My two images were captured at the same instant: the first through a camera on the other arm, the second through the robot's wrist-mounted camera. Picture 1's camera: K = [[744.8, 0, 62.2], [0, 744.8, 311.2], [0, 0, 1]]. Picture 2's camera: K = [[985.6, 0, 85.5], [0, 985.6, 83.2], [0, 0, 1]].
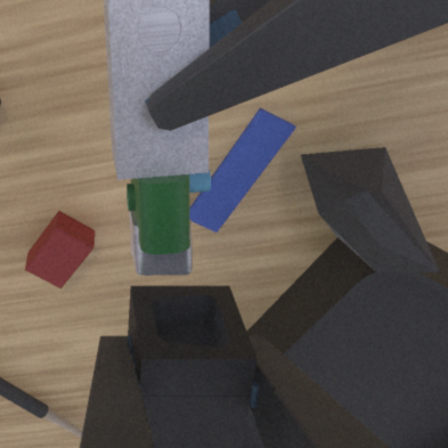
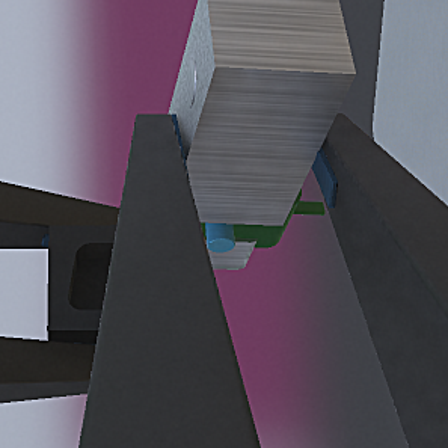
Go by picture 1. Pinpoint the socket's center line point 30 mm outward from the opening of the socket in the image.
(205, 163)
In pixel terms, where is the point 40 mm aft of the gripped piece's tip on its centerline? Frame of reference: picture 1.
(154, 46)
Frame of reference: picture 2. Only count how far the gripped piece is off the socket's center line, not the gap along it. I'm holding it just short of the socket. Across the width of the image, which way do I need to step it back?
To the left.
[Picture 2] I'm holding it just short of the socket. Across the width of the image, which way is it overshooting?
To the right.
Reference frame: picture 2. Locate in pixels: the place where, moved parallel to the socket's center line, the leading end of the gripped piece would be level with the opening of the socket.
(195, 254)
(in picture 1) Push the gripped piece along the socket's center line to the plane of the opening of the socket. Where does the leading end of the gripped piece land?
(158, 281)
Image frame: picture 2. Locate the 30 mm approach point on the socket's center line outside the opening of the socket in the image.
(124, 196)
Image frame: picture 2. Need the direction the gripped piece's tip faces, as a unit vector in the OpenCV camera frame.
[-0.09, 0.62, 0.78]
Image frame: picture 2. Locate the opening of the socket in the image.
(118, 275)
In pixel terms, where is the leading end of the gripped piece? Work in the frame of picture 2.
(198, 242)
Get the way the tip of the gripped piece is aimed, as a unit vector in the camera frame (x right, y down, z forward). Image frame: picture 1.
[0.08, 0.89, 0.45]
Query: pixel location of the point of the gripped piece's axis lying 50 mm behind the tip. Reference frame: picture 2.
(265, 57)
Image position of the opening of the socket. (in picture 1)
(188, 319)
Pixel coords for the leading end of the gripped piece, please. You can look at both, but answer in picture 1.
(160, 261)
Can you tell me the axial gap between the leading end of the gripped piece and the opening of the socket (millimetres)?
4.7 mm
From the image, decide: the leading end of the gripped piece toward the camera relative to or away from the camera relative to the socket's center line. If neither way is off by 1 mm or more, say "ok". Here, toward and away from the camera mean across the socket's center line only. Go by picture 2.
away
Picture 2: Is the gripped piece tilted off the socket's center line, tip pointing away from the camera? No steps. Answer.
no
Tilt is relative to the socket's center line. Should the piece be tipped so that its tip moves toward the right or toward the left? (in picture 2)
Its tip should move toward the right.
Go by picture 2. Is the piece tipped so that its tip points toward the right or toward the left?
Its tip points toward the left.
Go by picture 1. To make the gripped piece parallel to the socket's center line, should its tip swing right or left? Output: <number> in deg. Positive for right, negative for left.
-6
